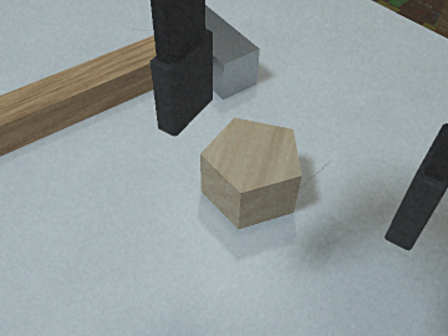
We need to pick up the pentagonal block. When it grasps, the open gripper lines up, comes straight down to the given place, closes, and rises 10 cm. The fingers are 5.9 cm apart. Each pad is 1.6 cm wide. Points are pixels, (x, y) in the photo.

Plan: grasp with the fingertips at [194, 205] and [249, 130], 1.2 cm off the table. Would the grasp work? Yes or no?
Yes
